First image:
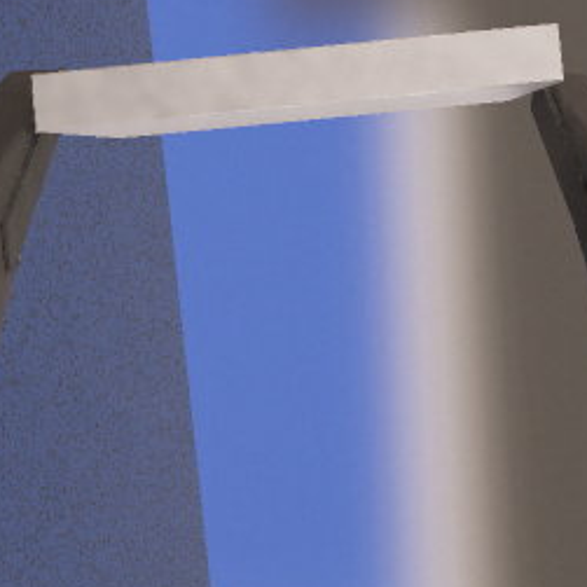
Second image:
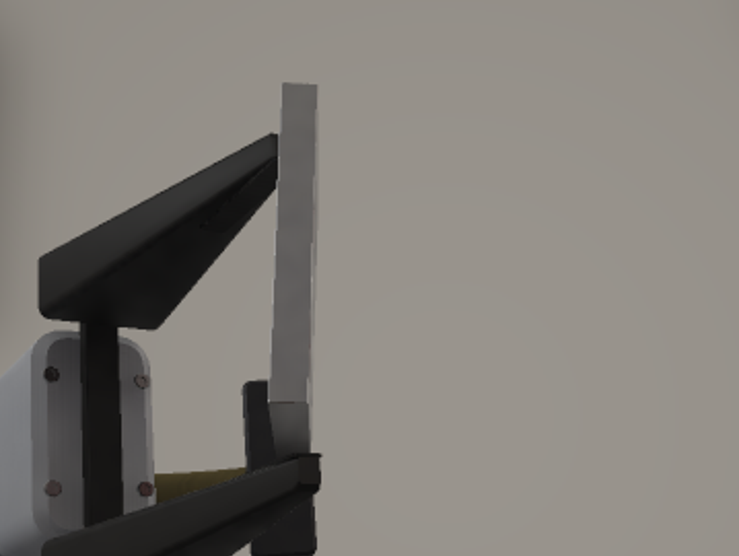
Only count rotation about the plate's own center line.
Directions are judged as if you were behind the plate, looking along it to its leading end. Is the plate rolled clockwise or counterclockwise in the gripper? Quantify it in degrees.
6 degrees counterclockwise

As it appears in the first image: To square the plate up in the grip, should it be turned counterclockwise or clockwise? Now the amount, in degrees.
6 degrees clockwise
